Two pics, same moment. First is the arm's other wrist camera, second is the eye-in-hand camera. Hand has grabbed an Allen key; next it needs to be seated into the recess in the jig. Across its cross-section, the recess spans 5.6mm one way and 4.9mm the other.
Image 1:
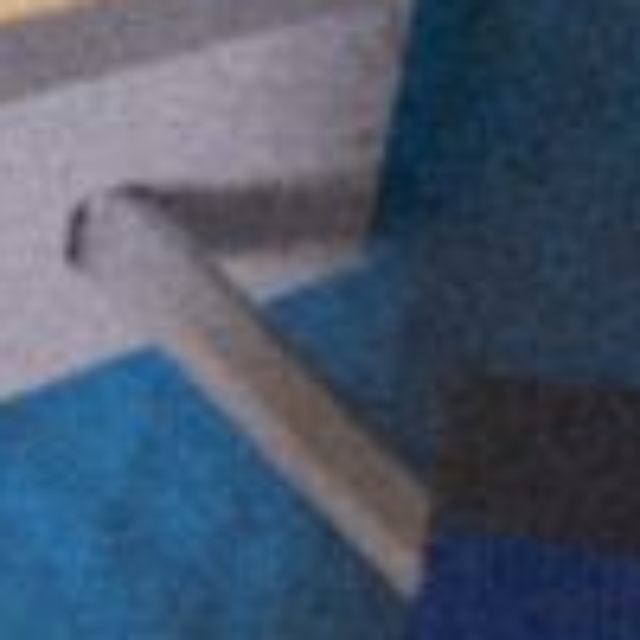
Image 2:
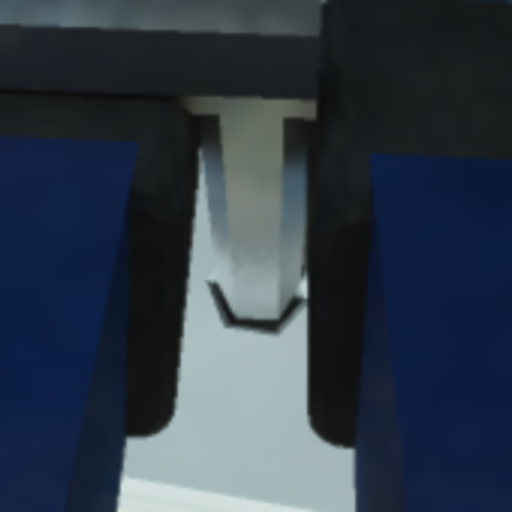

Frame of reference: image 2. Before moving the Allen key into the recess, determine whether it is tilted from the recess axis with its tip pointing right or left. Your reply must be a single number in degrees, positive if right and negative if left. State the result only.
+1

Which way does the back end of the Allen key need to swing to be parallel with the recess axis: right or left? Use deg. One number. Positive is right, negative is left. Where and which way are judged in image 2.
+1

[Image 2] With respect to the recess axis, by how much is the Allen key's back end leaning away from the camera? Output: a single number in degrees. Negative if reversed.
-12

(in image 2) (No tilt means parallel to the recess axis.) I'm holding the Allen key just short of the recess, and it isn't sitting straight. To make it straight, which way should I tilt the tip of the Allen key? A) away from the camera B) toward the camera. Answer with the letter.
B

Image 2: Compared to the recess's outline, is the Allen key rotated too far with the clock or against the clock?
against

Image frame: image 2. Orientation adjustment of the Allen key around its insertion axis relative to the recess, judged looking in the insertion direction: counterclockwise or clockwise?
clockwise

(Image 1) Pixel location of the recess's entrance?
[107, 227]

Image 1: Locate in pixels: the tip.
[115, 231]

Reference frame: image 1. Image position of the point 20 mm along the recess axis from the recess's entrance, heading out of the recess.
[385, 411]

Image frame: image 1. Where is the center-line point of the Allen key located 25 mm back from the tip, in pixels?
[388, 500]

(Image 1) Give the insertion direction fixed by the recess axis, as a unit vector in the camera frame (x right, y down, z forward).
[-0.77, -0.51, 0.39]

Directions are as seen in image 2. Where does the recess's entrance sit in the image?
[259, 288]

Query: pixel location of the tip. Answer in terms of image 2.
[258, 283]

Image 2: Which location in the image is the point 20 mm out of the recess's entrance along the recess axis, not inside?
[265, 136]

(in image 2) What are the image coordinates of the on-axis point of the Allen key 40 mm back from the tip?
[254, 96]

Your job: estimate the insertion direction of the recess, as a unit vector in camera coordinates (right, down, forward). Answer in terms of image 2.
[-0.02, 0.48, 0.88]

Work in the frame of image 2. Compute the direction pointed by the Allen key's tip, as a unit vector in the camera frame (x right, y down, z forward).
[-0.01, 0.29, 0.96]

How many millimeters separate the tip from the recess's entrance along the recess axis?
1 mm

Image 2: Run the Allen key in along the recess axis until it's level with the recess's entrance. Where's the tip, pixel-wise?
[258, 287]

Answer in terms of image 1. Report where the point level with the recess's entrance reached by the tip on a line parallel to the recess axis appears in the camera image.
[107, 226]
